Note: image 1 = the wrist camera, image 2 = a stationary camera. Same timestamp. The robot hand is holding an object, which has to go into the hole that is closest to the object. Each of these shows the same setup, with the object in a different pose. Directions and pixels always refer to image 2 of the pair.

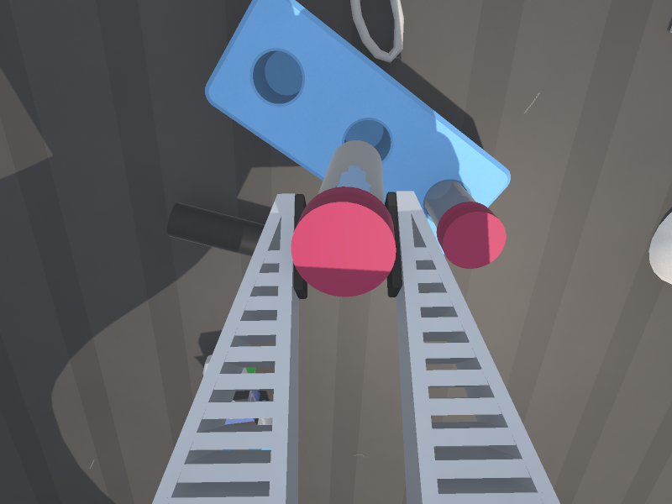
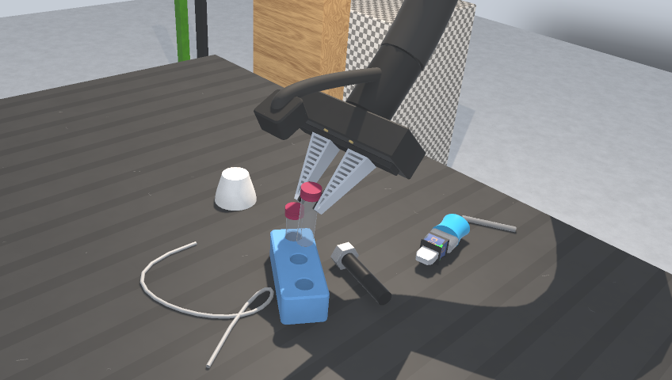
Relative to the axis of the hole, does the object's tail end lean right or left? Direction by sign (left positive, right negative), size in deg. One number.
-3
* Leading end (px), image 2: (304, 242)
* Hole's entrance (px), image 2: (298, 258)
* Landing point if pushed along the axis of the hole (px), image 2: (303, 260)

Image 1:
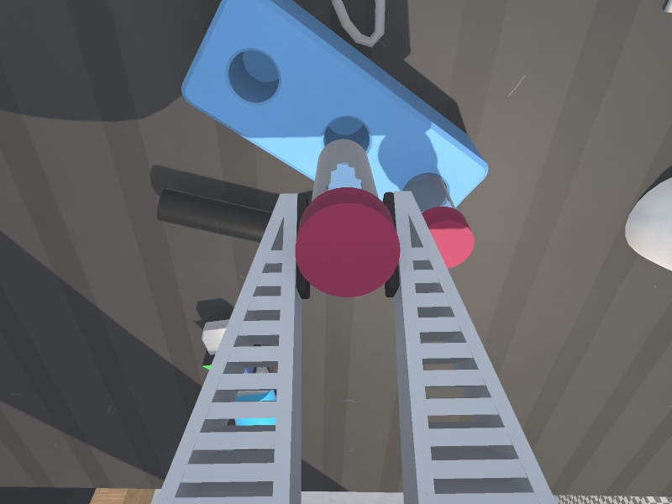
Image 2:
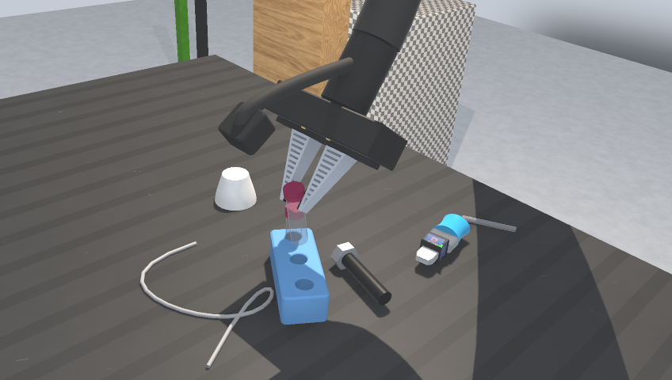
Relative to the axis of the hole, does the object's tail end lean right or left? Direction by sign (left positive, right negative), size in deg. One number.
7
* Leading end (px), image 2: (299, 240)
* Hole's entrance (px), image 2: (298, 258)
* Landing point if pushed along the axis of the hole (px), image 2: (298, 259)

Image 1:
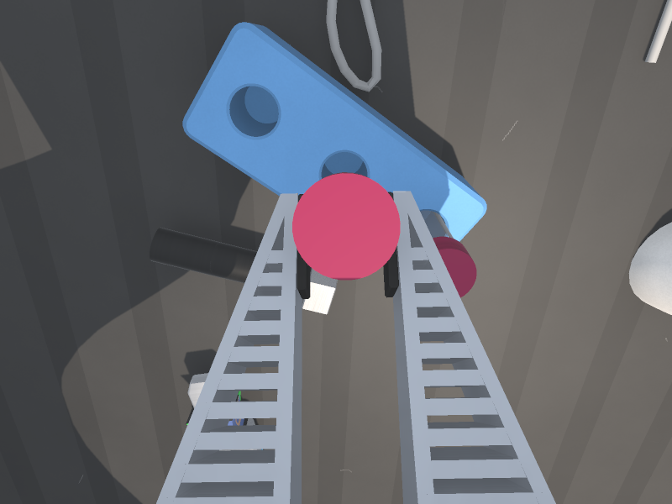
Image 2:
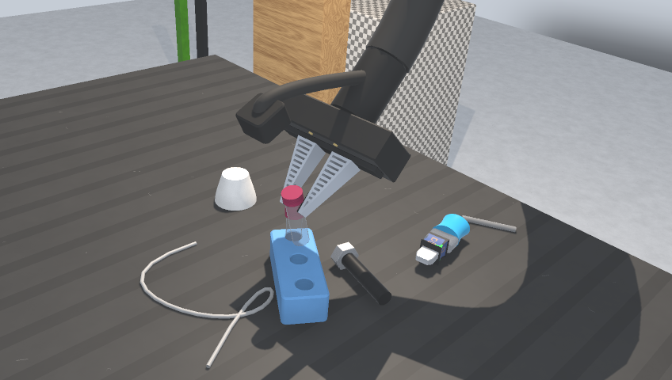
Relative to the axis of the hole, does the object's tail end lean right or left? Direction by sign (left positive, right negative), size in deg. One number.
10
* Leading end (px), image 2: (301, 240)
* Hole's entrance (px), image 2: (298, 258)
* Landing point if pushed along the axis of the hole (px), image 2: (300, 257)
